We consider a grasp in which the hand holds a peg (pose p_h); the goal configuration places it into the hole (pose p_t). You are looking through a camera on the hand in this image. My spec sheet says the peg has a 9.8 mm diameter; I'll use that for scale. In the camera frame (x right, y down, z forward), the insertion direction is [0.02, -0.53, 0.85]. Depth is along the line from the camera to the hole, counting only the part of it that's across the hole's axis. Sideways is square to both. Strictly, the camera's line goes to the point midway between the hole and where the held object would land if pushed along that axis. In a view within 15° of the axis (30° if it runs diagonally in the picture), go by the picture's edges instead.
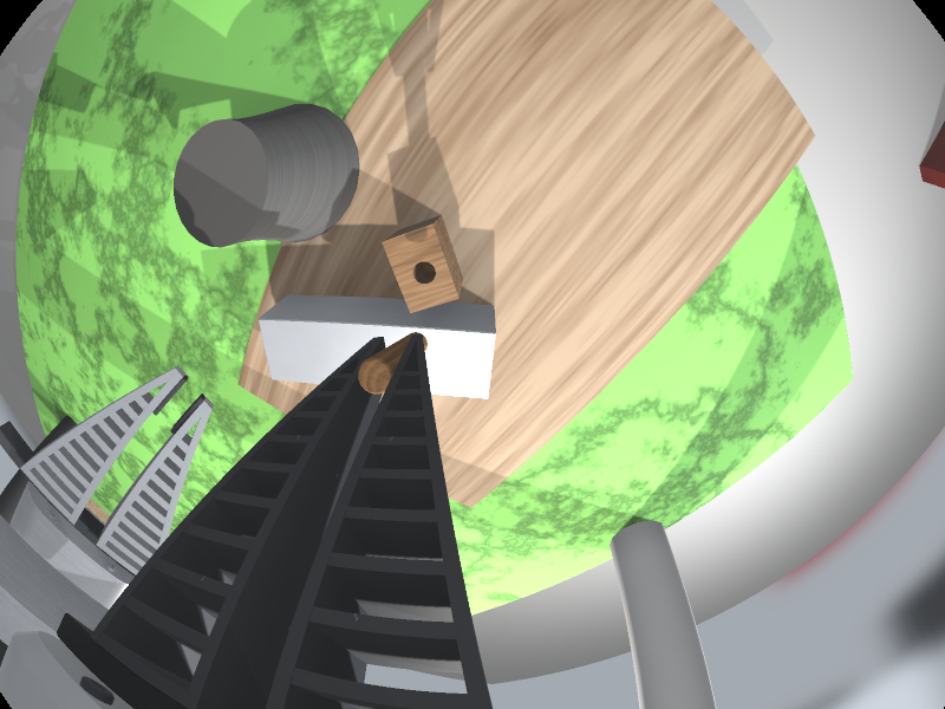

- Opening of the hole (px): (424, 272)
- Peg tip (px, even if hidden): (416, 343)
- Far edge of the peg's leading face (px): (411, 352)
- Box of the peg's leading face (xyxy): [405, 333, 426, 354]
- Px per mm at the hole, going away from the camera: 2.0
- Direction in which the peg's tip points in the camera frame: [0.02, -0.23, 0.97]
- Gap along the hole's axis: 31.1 mm
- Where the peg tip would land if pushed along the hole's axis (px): (426, 315)

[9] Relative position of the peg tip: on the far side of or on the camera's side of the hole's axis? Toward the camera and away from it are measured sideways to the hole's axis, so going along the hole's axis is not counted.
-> Far side

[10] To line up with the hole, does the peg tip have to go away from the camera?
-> No

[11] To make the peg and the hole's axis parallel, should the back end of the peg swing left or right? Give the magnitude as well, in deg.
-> Right, 8°

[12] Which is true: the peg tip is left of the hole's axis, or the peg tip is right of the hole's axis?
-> Right

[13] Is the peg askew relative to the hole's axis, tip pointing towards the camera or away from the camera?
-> Away

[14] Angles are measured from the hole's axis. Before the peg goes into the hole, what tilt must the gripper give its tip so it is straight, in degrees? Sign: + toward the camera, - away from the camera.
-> +17°
